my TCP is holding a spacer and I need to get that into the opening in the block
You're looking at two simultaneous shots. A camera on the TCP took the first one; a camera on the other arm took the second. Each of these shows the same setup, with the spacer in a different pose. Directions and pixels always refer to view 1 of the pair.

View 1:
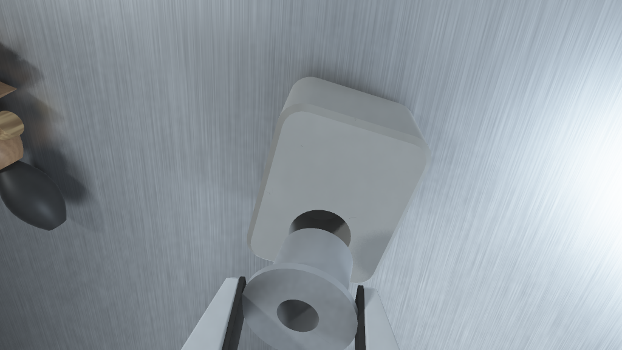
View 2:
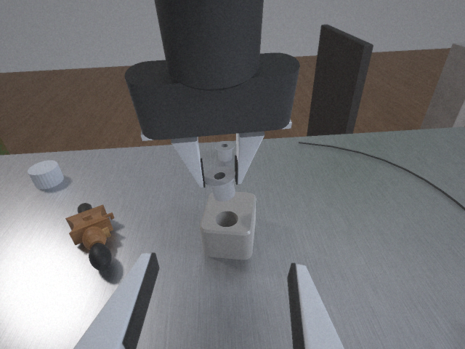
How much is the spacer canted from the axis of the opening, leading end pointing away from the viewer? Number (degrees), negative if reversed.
-0.5
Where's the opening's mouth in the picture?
(319, 236)
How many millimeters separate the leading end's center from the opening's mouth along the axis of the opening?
23.4 mm

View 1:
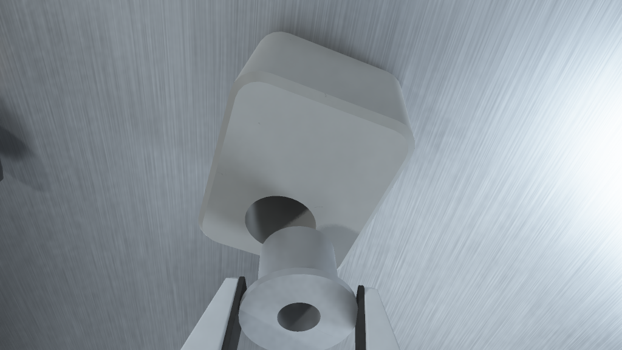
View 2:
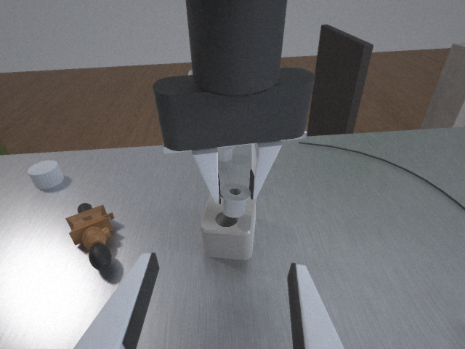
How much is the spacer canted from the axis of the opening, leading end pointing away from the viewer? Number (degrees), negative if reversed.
5.4
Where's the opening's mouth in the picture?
(280, 224)
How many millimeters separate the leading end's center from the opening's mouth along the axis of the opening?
10.5 mm

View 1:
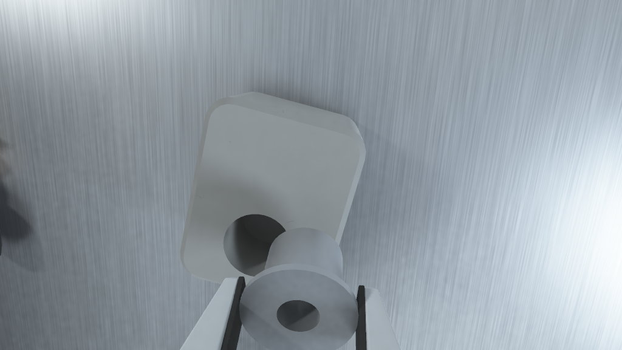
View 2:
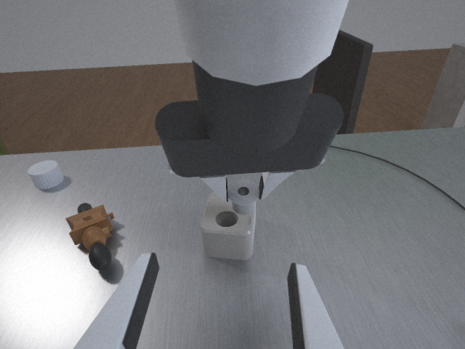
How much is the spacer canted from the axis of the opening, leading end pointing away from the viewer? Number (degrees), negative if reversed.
-12.1
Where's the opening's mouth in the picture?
(257, 246)
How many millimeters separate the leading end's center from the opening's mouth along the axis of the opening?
12.4 mm

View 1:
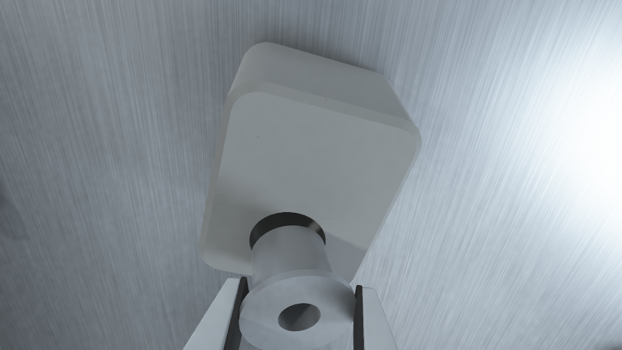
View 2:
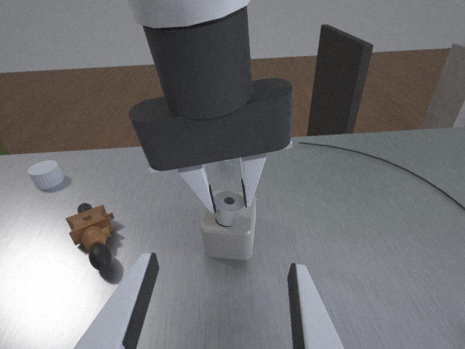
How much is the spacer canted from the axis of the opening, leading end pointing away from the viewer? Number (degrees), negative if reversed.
-0.3
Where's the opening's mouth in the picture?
(287, 242)
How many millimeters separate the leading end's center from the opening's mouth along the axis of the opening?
2.8 mm

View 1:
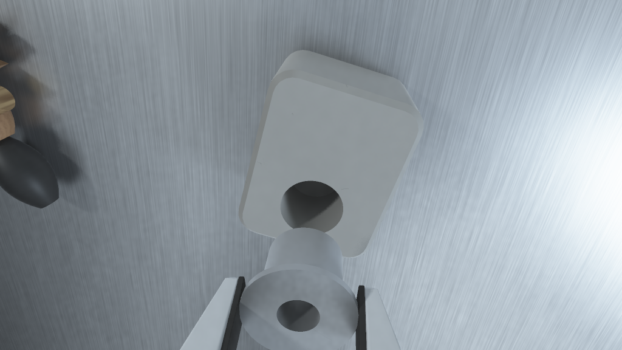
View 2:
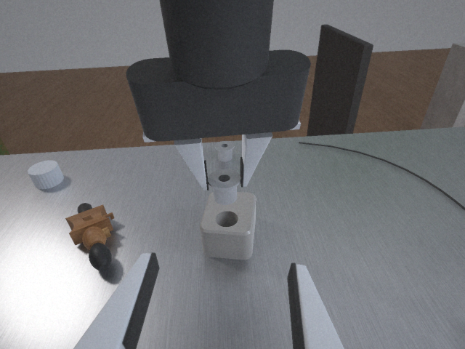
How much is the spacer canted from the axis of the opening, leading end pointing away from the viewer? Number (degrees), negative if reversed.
0.0
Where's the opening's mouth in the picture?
(311, 208)
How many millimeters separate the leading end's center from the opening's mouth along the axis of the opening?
26.6 mm
